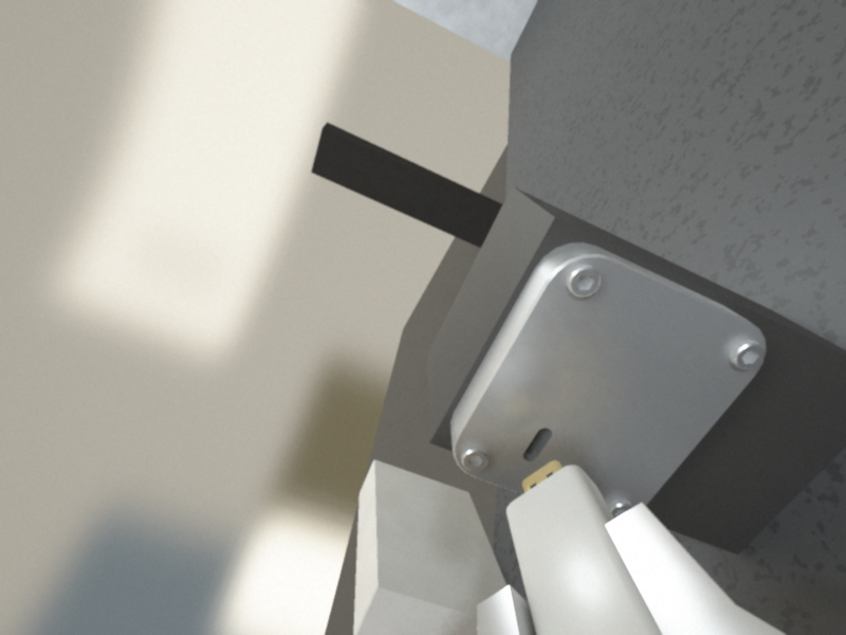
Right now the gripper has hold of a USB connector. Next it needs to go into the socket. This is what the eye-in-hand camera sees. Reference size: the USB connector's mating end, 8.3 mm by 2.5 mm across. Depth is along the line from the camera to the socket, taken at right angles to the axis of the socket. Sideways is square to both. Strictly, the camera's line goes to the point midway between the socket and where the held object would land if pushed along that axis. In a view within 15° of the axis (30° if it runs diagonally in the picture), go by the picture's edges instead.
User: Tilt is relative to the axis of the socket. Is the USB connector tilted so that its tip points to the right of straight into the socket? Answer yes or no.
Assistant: no
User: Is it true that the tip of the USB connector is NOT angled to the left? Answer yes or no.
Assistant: no
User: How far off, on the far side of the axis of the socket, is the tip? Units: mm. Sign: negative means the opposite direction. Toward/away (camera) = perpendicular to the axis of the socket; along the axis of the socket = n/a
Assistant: -0.9
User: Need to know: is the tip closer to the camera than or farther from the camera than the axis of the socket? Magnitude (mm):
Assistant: closer, 0.9 mm
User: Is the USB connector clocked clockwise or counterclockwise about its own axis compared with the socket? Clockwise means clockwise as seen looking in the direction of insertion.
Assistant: clockwise
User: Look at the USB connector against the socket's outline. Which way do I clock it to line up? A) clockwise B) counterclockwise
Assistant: B
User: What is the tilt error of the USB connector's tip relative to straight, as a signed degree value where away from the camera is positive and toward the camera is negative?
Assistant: +6°
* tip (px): [541, 474]
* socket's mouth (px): [537, 444]
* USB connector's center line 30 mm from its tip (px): [599, 623]
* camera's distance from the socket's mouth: 10.1 cm
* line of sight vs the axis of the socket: 41°
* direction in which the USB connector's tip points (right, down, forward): [0.00, -0.30, 0.95]
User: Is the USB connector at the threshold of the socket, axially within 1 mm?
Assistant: no
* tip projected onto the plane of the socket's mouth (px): [530, 443]
